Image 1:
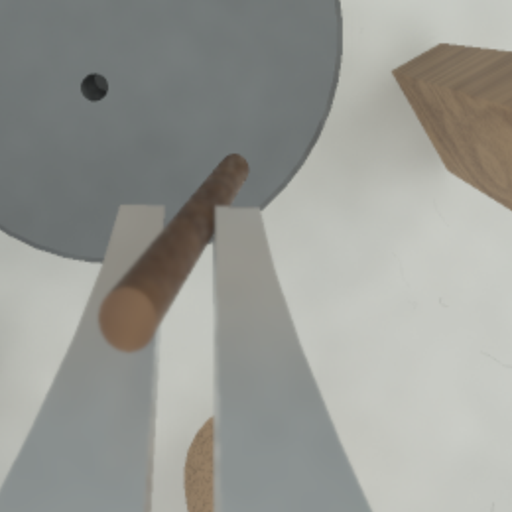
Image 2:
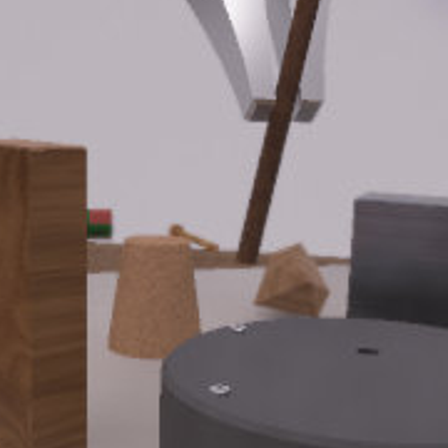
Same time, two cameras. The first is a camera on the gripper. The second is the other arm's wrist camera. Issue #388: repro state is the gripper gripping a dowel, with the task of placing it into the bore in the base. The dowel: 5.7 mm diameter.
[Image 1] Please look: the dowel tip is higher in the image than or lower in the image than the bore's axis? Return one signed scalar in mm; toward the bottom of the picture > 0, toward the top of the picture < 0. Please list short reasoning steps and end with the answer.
Leading end at x=234, y=168, bore at x=94, y=87
Gap along the axis ≈ 22.0 mm
Pushed straight in, it lands at x=229, y=147
Its miss has a component of 60.2 px toward the bottom of the picture
Scale that way ≈ 4.52 px/mm
Offset = 60.2 / 4.52 = 13.3 mm
So: 13.3

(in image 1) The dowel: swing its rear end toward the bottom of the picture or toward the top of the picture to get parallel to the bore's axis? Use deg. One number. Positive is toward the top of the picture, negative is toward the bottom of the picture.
-1
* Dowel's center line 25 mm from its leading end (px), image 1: x=212, y=199
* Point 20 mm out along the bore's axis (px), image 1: x=80, y=97
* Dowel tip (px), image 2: x=245, y=262
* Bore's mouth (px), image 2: x=368, y=351
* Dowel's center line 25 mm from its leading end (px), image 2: x=267, y=169
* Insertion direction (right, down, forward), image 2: [-0.03, 0.97, 0.23]
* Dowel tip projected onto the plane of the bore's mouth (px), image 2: x=242, y=342
